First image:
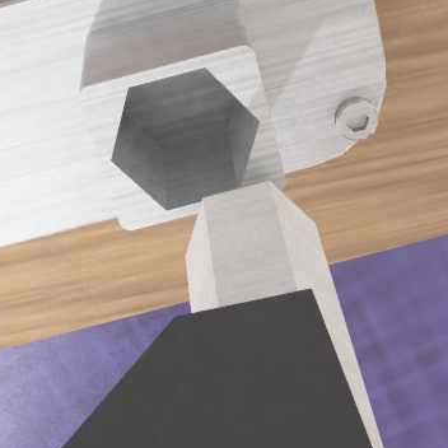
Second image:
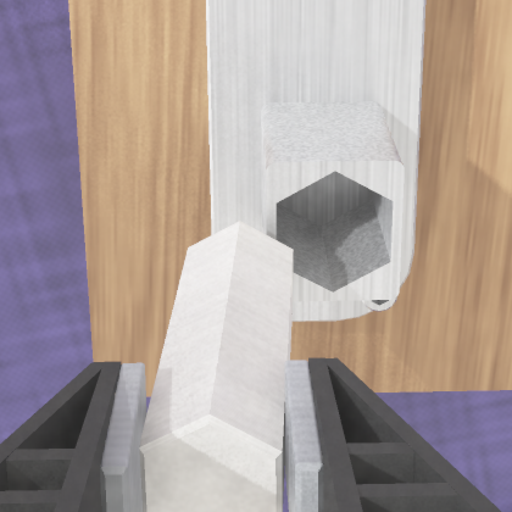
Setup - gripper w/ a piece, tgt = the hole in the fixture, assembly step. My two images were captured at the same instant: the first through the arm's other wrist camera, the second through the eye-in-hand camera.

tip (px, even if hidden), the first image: (249, 237)
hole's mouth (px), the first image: (185, 141)
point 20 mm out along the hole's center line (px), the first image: (192, 209)
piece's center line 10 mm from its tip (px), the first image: (258, 280)
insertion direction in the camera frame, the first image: [-0.10, -0.50, 0.86]
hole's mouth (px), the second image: (334, 232)
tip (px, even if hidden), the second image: (241, 273)
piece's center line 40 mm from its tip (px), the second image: (214, 458)
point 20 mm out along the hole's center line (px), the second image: (348, 306)
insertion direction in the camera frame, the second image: [-0.01, -0.36, 0.93]
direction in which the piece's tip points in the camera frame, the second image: [0.06, -0.36, 0.93]
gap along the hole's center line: 2.8 mm
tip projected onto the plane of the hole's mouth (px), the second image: (240, 263)
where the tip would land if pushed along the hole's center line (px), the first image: (247, 227)
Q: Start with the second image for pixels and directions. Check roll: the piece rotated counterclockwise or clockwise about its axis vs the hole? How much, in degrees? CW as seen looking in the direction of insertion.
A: 0 degrees
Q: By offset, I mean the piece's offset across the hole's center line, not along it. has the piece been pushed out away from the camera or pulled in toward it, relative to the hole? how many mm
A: pushed out away from the camera, 3.1 mm
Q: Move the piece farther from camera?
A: No
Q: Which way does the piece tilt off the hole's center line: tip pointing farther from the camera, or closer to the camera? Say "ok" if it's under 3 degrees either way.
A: ok
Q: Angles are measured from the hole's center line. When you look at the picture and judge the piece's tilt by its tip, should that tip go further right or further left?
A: The tip should go further left.
